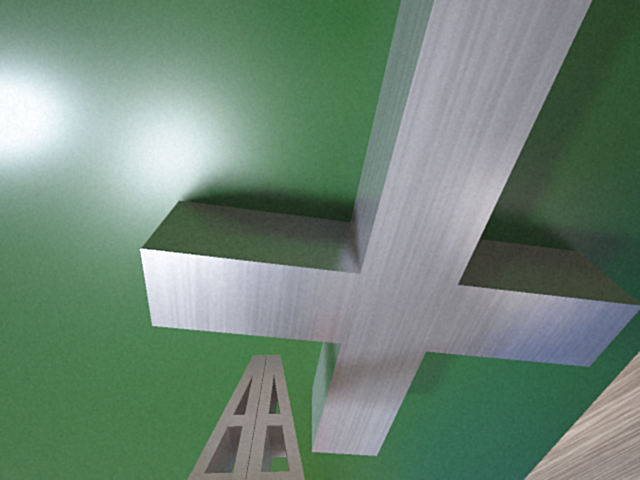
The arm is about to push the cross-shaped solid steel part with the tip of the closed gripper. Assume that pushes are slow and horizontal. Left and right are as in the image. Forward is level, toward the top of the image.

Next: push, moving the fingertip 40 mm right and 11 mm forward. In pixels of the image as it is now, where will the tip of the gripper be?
(380, 346)

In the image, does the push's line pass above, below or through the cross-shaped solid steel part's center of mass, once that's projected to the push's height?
Below it

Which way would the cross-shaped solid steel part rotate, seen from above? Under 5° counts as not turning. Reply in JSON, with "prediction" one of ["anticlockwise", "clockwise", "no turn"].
{"prediction": "anticlockwise"}

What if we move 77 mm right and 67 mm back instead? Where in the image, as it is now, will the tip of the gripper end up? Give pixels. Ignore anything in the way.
(442, 456)

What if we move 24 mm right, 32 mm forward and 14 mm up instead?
(340, 334)

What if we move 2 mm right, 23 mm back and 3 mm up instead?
(276, 410)
